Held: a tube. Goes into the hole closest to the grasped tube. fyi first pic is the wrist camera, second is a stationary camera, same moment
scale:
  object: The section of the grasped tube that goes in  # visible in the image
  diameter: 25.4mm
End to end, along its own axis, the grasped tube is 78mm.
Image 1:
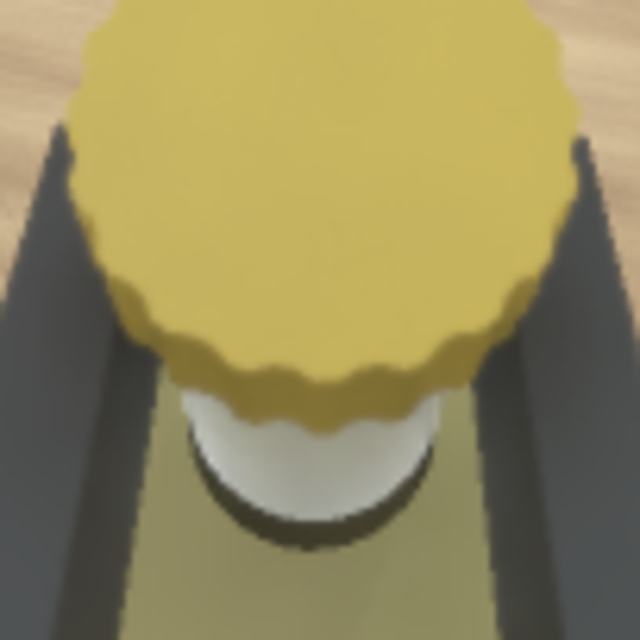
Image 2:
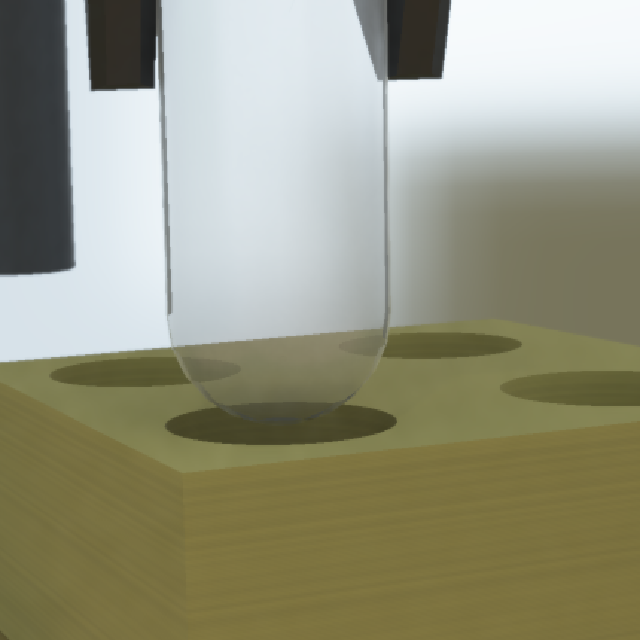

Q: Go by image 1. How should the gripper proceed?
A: It's lined up and straight, so push it straight in.
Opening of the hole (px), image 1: (312, 412)
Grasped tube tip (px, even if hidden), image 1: (312, 409)
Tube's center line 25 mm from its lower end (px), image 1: (315, 345)
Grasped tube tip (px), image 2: (280, 421)
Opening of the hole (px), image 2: (280, 422)
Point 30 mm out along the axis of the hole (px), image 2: (274, 158)
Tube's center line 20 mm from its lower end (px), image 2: (276, 246)
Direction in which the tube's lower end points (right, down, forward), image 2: [0.04, 0.99, 0.16]
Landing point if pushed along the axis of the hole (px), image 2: (280, 422)
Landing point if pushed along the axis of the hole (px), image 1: (312, 409)
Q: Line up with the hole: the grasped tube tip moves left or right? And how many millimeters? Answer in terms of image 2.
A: 0.1 mm left
